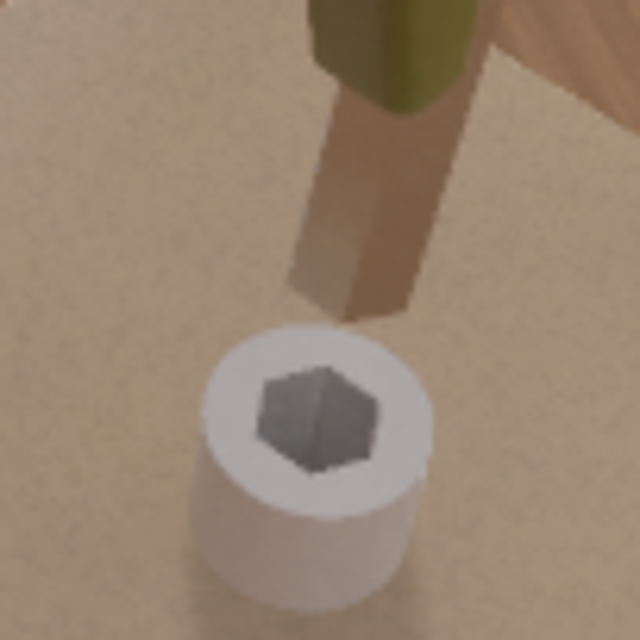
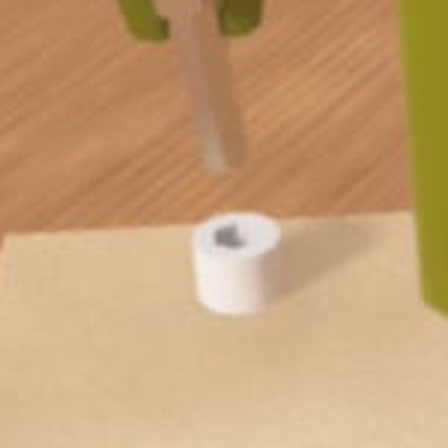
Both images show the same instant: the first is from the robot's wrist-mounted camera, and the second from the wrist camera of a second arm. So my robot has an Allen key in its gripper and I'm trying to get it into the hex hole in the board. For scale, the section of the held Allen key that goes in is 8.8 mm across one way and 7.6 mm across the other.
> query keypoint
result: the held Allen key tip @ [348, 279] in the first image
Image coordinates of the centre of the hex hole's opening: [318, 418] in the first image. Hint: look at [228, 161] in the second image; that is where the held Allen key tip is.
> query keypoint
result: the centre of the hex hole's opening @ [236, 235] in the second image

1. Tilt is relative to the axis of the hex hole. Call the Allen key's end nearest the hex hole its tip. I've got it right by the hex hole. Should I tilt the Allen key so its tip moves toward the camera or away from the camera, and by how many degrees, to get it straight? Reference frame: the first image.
Tip away from the camera, 5°

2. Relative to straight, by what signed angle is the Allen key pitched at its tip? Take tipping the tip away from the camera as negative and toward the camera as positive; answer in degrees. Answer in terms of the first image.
+5°

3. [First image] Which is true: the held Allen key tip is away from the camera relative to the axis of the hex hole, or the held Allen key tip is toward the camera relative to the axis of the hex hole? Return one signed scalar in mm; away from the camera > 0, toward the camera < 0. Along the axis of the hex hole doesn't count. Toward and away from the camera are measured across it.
0.1

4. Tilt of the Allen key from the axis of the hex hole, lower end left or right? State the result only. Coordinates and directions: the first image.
left
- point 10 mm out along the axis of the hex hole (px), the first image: [336, 329]
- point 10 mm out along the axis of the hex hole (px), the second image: [231, 187]
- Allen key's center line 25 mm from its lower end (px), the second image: [199, 32]
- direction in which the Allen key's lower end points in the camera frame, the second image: [0.19, 0.83, 0.53]
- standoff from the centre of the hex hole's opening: 15.2 mm
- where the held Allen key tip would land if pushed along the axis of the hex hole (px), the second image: [235, 235]
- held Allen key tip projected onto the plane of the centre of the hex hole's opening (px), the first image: [319, 418]
